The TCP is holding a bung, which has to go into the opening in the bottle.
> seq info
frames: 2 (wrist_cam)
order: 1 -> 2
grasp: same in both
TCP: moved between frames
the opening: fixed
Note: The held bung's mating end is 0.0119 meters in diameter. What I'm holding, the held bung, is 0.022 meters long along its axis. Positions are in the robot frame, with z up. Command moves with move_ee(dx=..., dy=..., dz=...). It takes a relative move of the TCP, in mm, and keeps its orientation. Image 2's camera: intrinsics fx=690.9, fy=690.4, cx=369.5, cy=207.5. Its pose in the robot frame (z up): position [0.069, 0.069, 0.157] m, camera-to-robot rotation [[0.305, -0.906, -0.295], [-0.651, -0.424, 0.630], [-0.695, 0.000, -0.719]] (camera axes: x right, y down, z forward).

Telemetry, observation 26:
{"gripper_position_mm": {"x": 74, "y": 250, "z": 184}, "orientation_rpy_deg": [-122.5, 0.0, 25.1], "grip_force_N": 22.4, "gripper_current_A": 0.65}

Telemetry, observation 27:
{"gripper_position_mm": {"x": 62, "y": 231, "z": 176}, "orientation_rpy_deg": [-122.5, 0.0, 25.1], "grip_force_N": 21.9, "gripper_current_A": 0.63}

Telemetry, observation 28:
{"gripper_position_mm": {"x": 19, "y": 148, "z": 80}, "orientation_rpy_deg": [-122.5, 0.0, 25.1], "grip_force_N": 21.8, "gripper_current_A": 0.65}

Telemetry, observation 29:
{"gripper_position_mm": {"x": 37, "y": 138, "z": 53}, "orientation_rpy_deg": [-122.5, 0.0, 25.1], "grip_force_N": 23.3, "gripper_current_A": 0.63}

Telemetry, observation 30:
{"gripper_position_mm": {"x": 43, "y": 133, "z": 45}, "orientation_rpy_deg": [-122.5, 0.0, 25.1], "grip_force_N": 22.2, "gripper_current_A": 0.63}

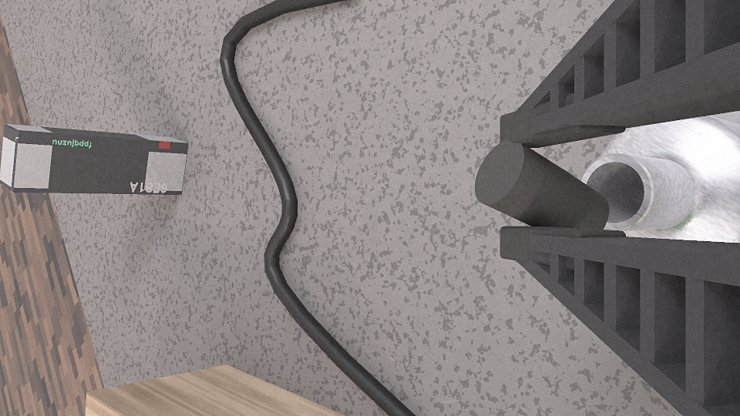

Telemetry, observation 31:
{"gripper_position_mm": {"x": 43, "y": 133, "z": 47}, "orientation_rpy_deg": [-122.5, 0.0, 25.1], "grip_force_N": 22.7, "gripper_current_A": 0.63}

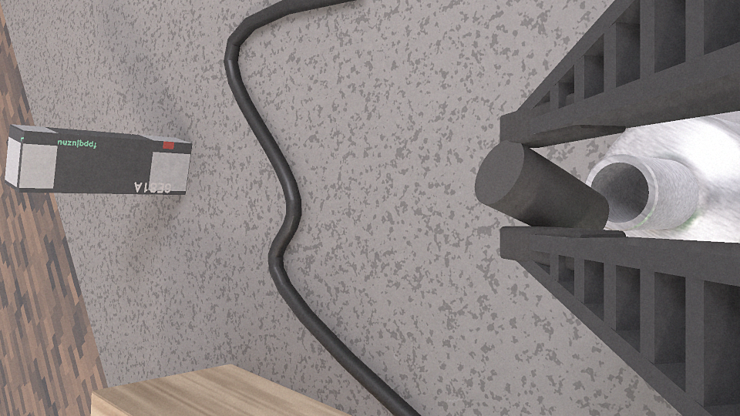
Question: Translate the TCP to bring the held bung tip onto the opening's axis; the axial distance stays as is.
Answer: move_ee(dx=5, dy=3, dz=0)
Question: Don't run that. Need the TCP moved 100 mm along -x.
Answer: move_ee(dx=-100, dy=0, dz=0)
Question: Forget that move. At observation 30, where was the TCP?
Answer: {"x": 43, "y": 133, "z": 45}
